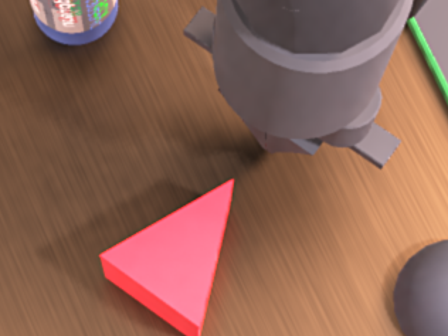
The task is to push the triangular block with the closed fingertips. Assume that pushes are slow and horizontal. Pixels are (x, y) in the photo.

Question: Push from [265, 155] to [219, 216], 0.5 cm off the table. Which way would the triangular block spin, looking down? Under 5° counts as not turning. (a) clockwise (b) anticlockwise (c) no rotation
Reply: c
